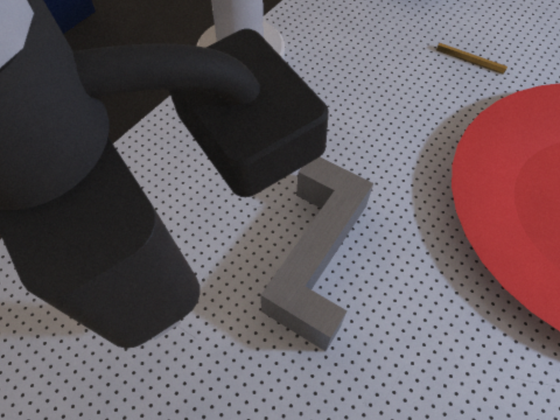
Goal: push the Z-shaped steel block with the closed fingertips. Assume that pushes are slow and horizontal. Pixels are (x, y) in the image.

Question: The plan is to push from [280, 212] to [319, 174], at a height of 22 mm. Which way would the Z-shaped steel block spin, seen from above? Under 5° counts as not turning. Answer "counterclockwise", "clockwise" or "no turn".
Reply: clockwise
